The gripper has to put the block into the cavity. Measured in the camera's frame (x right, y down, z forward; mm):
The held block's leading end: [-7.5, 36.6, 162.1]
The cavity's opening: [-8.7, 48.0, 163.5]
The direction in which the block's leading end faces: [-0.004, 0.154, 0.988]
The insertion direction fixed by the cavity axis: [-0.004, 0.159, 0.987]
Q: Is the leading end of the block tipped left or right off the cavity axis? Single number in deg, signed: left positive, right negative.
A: 0

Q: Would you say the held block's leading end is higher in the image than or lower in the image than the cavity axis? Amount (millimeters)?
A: Higher, 11.0 mm

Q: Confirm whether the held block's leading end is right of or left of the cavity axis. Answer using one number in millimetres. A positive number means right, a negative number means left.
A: +1.2
